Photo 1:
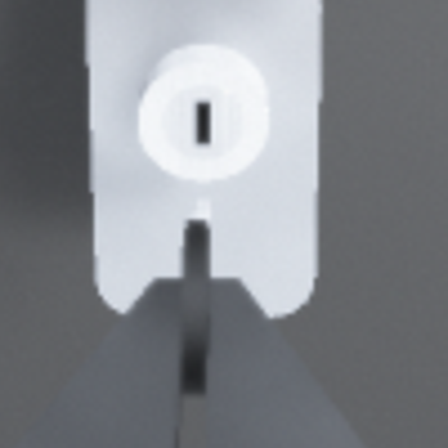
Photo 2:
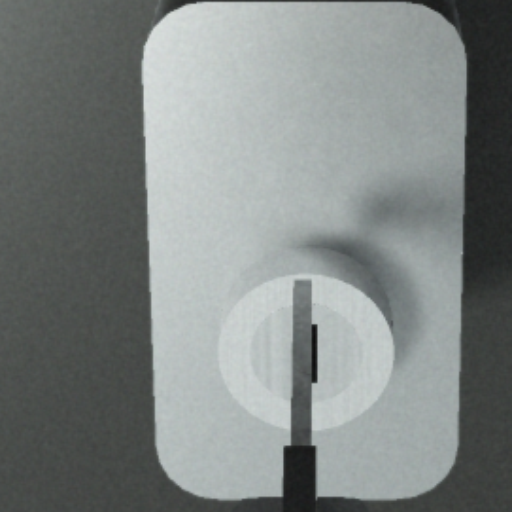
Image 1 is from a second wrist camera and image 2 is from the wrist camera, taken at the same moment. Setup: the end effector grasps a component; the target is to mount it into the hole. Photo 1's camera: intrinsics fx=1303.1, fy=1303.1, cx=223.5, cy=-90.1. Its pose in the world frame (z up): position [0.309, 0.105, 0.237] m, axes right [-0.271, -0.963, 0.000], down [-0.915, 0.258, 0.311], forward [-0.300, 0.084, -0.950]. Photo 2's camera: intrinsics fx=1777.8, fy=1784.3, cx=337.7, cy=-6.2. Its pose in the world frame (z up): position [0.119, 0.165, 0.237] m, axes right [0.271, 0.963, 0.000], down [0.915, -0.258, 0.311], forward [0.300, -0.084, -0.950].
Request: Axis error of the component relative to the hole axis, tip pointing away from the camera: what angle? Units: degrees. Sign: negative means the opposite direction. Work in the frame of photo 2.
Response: -14

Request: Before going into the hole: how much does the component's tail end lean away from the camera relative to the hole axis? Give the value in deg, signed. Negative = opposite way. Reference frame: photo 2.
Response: 14

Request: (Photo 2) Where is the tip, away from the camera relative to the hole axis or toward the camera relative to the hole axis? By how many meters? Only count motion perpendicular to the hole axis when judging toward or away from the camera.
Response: Toward, 0.0119 m

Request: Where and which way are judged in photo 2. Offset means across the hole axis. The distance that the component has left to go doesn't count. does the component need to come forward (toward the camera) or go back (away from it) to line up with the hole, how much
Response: back, 11.9 mm
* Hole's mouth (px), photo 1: (203,122)
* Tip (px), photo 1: (203,210)
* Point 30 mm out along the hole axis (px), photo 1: (199,226)
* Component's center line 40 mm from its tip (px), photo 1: (195,309)
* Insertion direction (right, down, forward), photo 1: [0.00, -0.31, 0.95]
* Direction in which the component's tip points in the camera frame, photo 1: [0.01, -0.08, 1.00]
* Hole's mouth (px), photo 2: (305,353)
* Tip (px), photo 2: (303,287)
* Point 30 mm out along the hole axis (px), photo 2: (300,504)
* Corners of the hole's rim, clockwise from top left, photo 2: (294,323), (317,323), (317,383), (295,383)
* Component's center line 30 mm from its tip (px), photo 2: (300,495)
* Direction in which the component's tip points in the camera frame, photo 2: [-0.01, -0.53, 0.85]
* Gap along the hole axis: 0.0064 m
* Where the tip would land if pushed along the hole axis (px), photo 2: (304,261)
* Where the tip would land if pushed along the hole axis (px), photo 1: (204,189)

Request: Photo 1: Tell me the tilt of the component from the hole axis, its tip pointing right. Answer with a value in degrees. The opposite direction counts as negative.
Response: 1

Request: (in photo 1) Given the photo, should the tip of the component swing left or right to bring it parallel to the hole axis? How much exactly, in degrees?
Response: Left, 1 degree

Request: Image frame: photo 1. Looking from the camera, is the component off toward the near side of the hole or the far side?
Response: Far side

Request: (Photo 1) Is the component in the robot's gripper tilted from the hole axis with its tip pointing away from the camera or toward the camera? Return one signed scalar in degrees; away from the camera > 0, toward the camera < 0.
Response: 14

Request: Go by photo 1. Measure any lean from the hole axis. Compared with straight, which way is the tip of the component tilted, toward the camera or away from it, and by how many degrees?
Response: Away from the camera, 14°
